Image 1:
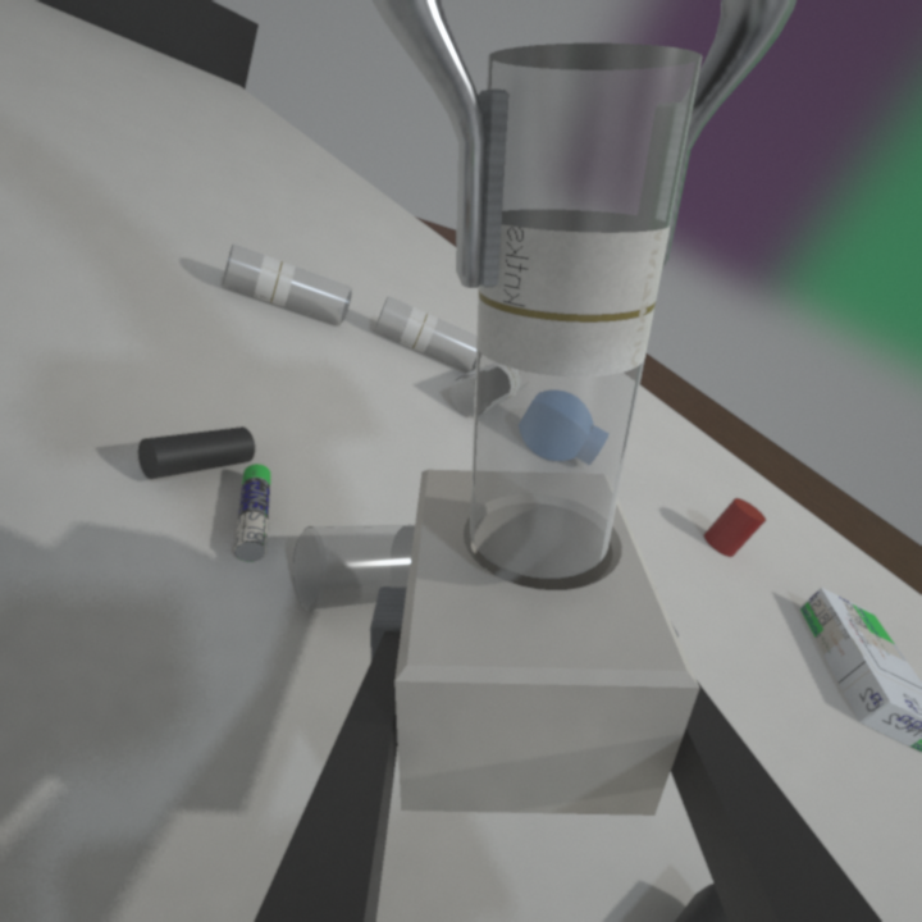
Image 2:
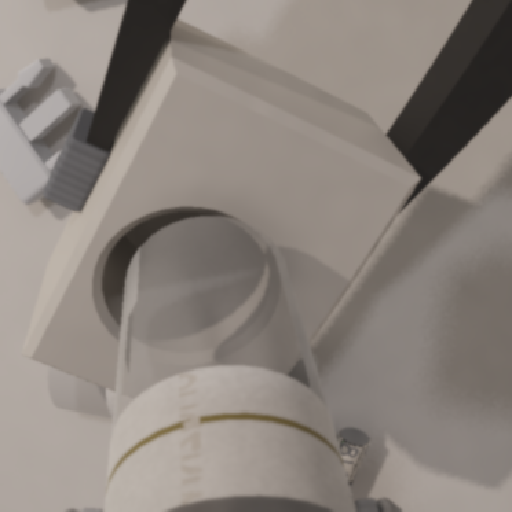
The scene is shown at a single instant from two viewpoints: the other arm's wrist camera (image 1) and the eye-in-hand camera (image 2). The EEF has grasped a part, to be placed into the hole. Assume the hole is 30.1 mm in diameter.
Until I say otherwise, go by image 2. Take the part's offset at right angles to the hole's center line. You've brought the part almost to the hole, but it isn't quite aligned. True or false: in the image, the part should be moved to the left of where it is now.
True

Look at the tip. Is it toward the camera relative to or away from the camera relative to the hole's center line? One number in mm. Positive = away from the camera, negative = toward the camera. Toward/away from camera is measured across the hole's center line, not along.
-3.0

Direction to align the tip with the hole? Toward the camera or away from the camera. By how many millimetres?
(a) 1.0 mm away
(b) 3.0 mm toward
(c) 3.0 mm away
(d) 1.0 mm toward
c

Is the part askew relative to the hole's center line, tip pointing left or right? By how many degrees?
Left, 0.2°
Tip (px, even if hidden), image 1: (537, 536)
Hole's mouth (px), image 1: (541, 536)
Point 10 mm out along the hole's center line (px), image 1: (546, 496)
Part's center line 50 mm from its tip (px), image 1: (566, 283)
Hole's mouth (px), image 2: (186, 291)
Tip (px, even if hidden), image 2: (207, 285)
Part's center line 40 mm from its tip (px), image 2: (223, 453)
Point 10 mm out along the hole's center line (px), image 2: (187, 323)
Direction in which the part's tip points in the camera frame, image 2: [0.01, -0.32, 0.95]
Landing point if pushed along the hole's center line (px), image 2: (206, 275)
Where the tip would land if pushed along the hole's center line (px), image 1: (536, 549)
